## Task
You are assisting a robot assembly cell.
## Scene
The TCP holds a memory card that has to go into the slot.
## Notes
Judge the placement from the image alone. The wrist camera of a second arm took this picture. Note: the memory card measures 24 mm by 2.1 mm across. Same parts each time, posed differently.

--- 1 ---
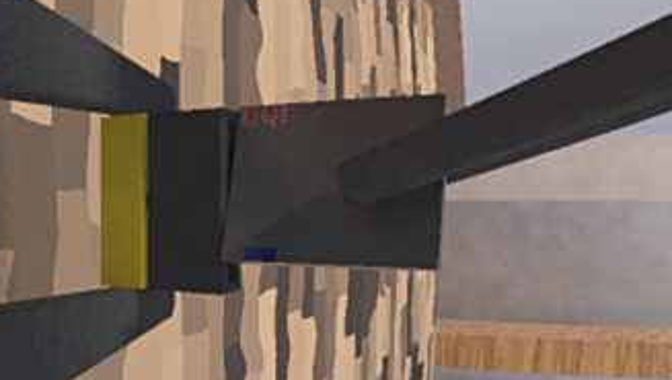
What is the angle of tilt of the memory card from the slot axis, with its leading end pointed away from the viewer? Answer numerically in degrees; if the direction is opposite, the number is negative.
0.1
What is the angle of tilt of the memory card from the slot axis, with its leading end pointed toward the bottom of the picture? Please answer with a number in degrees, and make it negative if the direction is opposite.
0.1
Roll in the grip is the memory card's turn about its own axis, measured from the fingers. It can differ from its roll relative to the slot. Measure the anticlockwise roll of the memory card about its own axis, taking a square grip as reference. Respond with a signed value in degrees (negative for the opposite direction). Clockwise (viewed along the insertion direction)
-15.2
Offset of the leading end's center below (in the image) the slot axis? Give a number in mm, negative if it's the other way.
-3
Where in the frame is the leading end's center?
[233, 183]
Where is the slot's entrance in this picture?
[232, 201]
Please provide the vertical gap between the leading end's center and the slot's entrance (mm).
0 mm

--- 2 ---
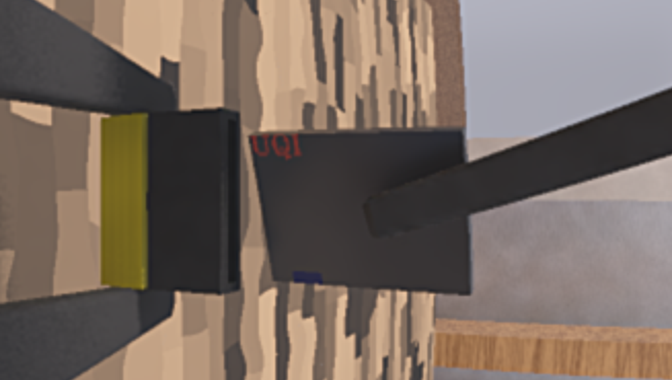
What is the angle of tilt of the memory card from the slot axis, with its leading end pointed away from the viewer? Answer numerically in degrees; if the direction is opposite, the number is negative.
1.5
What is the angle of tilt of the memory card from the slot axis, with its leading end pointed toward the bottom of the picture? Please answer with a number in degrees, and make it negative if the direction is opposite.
-1.1
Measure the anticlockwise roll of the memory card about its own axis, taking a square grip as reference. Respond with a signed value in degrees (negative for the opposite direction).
20.0
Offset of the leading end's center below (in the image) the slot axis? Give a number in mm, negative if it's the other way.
1
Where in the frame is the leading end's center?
[263, 208]
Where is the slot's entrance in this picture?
[232, 201]
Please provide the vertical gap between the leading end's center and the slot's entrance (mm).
3 mm

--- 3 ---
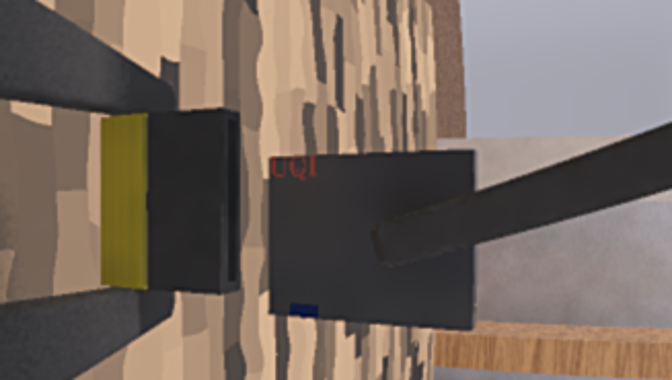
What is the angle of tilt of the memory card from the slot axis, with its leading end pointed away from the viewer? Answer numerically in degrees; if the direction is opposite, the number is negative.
5.4
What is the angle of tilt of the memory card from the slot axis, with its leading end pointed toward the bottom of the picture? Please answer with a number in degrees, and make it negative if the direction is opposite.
0.1
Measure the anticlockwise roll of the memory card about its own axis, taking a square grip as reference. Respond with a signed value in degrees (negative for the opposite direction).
0.0
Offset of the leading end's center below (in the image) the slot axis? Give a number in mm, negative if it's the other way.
5
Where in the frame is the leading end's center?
[271, 235]
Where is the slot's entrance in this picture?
[232, 201]
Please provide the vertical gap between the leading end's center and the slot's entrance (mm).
4 mm

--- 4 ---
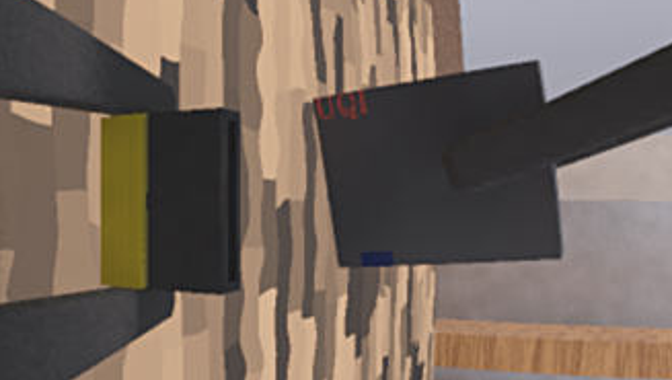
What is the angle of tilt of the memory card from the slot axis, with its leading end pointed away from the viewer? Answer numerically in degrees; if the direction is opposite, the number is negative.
8.3
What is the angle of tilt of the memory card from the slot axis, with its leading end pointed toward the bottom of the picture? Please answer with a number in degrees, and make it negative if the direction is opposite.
4.5
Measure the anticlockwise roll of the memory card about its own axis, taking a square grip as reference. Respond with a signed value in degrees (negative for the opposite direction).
9.3
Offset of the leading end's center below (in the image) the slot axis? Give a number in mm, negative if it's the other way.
-3
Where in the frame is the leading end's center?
[328, 183]
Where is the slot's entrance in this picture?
[232, 201]
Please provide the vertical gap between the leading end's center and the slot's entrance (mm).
15 mm

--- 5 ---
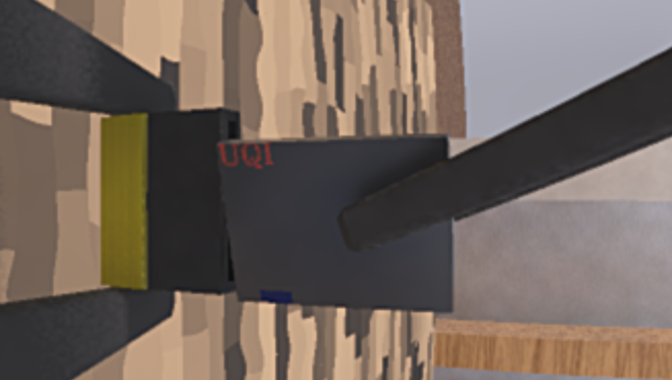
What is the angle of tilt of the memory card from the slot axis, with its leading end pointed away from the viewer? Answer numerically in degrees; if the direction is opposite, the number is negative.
-3.8
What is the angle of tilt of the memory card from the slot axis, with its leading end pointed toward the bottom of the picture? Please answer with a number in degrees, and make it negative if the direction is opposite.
0.0
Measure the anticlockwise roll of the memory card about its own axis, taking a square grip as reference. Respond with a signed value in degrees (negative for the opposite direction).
18.5
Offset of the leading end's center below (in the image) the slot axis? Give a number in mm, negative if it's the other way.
3
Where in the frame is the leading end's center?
[229, 223]
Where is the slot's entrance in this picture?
[232, 201]
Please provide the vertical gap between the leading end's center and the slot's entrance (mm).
2 mm

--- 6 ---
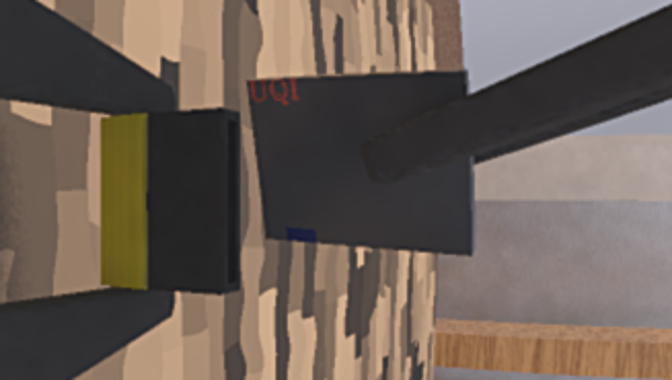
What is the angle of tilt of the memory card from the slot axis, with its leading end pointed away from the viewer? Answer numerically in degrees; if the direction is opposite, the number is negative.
4.8
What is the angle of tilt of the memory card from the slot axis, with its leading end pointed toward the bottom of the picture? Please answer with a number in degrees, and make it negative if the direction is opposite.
-2.5
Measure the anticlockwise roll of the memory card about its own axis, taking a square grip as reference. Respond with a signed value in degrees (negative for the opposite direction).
17.3
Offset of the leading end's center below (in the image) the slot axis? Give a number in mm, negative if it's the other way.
-6
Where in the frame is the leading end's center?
[259, 159]
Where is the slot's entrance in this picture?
[232, 201]
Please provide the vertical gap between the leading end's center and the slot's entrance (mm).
4 mm

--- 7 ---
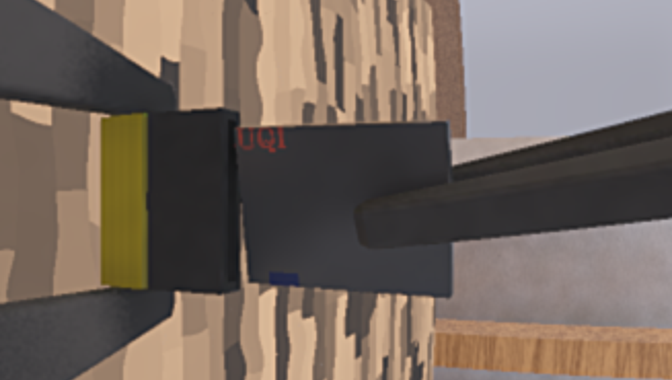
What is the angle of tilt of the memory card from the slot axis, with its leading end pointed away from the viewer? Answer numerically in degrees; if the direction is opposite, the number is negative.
1.2
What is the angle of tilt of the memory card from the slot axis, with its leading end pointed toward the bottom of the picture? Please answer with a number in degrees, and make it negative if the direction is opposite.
-1.0
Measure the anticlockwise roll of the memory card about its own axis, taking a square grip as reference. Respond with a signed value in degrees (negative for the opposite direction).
-0.6
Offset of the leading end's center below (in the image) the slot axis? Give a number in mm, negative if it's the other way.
1
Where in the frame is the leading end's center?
[243, 205]
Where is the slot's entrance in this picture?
[232, 201]
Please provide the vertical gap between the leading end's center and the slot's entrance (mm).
1 mm

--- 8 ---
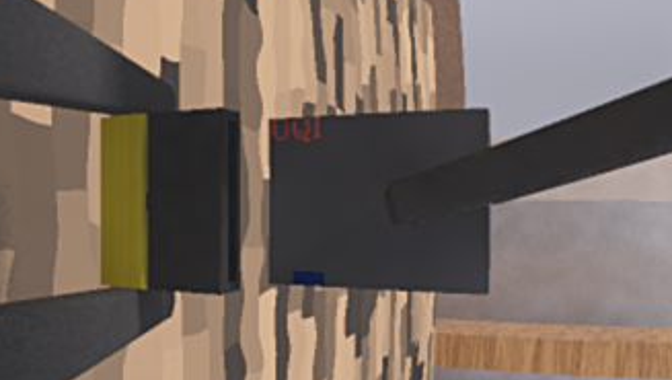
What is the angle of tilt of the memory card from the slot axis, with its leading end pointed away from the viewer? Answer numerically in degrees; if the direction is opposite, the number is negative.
0.0
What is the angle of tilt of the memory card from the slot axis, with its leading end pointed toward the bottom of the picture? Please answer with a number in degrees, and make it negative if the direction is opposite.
0.0
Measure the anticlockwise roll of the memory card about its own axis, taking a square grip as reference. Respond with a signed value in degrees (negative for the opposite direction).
0.0
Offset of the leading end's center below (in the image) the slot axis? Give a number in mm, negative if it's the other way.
0
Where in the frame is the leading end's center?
[271, 201]
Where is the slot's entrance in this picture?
[232, 201]
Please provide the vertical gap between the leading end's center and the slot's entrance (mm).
6 mm
